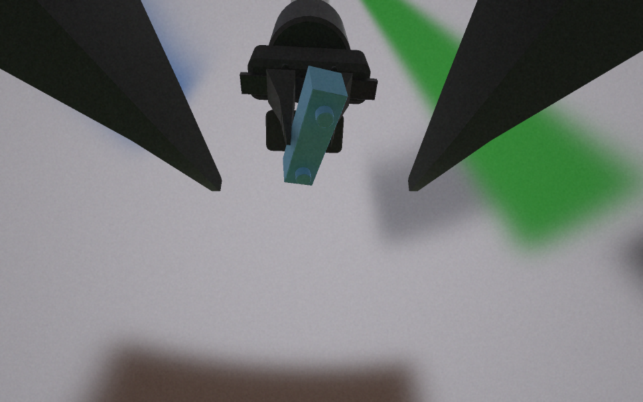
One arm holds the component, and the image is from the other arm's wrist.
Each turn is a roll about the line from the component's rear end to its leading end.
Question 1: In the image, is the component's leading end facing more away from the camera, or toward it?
toward
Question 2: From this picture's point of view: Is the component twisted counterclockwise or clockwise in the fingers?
clockwise
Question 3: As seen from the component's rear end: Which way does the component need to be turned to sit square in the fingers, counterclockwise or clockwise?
clockwise
